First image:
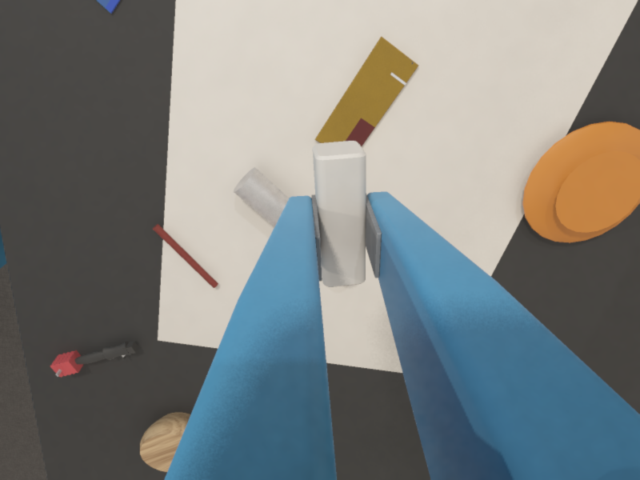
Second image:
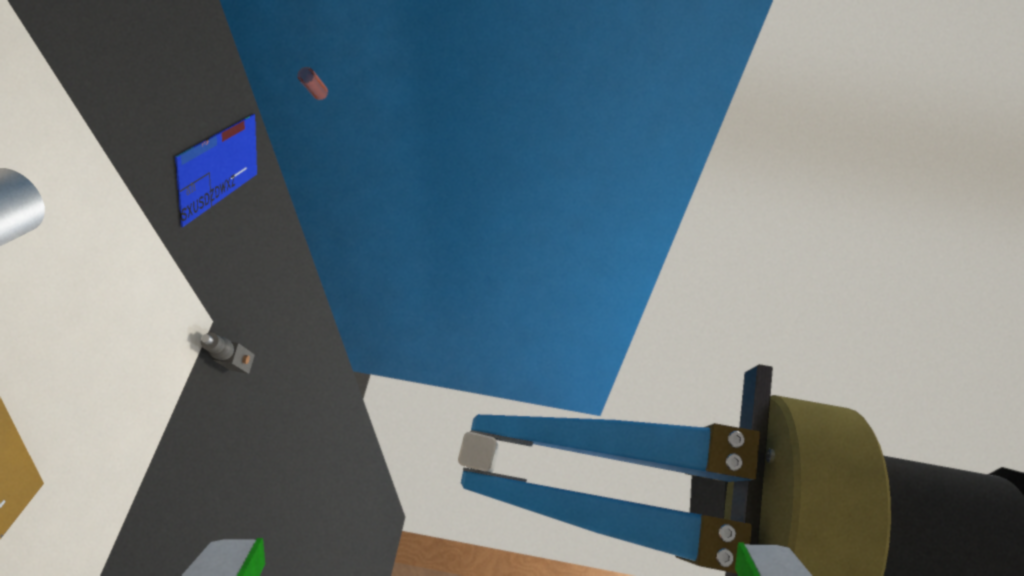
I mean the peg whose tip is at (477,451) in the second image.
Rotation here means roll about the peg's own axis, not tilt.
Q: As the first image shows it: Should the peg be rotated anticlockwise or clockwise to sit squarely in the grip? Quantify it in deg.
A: 3 degrees clockwise
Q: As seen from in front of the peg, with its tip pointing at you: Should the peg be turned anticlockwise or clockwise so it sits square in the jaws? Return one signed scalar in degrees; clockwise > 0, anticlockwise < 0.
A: -3
